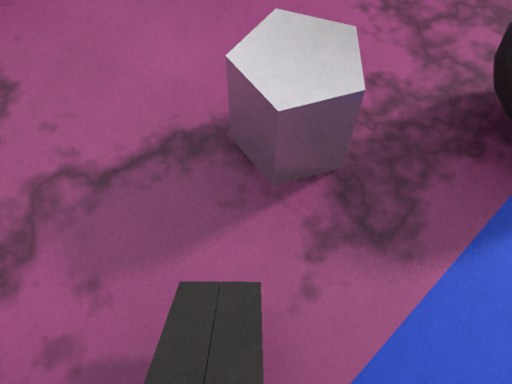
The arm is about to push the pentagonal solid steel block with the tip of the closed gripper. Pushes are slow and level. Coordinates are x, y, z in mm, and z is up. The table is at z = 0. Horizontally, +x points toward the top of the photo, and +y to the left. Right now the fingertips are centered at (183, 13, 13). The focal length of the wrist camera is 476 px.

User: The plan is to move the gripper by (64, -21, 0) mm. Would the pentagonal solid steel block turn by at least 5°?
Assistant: No.
